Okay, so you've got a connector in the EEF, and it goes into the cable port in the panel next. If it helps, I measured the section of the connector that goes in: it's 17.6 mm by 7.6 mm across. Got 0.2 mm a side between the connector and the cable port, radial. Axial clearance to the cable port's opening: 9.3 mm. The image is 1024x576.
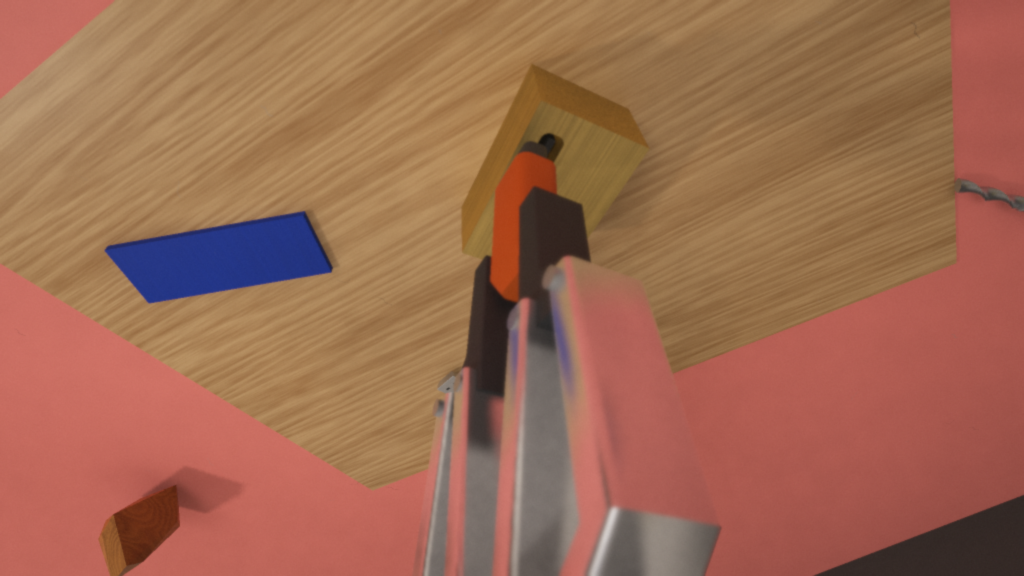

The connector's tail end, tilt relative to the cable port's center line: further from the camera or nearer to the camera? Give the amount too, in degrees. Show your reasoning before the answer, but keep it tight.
Leading end at [524, 164]
10 mm back along its center line: [524, 186]
If it were straight, that would be at [527, 181]
The difference has a component of 4.4 px further from the camera
At about 2.94 px/mm, that's 4.4 / 2.94 = 1.5 mm
Its tail end leans asin(1.5 / 10) = 9° that way, so its leading end points nearer to the camera
=> Further, 9 degrees
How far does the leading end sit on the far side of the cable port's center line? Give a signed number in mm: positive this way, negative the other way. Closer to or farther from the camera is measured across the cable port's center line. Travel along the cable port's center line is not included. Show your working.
Leading end at [524, 164], cable port at [542, 158]
Gap along the axis ≈ 9.3 mm
Pushed straight in, it lands at [522, 149]
Its miss has a component of 13.7 px nearer to the camera
Scale that way ≈ 2.79 px/mm
Offset = 13.7 / 2.79 = 4.9 mm
=> -4.9
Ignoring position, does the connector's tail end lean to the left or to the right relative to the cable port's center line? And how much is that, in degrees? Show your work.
Leading end at [524, 164]
10 mm back along its center line: [524, 186]
If it were straight, that would be at [527, 181]
The difference has a component of 4.0 px to the left
At about 3.41 px/mm, that's 4.0 / 3.41 = 1.2 mm
Its tail end leans asin(1.2 / 10) = 7° that way, so its leading end points to the right
=> Left, 7 degrees
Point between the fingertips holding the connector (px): [524, 240]
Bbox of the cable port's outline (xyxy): [522, 133, 563, 183]
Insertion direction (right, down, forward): [-0.07, -0.67, 0.74]
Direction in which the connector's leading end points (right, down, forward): [0.02, -0.79, 0.62]
